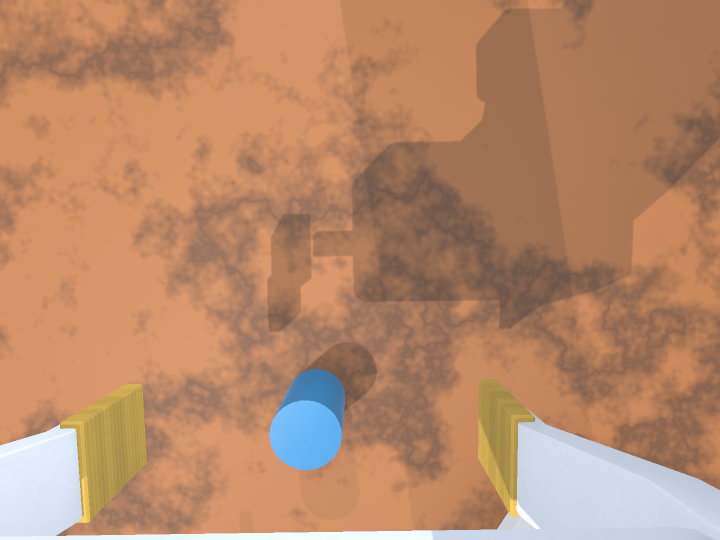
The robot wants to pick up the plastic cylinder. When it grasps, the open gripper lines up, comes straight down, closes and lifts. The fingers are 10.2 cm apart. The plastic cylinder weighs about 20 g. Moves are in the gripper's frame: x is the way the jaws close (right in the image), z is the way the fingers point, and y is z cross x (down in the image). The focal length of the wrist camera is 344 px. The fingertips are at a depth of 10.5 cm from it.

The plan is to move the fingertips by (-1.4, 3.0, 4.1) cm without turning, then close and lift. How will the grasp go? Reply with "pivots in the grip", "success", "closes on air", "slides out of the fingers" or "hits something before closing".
success

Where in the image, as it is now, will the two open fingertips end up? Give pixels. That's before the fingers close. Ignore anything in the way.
(176, 442) and (412, 438)

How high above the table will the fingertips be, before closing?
2.3 cm

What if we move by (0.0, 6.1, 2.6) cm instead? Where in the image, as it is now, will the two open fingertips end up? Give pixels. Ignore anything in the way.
(194, 539) and (453, 536)

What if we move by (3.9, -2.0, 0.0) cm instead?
(269, 358) and (605, 353)

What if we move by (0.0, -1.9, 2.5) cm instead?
(183, 340) and (455, 336)

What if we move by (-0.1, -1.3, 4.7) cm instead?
(207, 341) and (439, 338)

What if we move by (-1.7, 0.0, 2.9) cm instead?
(147, 386) and (407, 382)

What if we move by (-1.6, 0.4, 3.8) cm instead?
(163, 385) and (407, 382)
